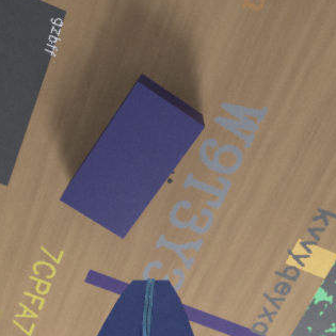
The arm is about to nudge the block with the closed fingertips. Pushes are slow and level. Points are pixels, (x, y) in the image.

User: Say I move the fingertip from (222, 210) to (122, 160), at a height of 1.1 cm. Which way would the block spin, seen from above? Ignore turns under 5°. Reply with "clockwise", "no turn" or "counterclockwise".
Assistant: clockwise
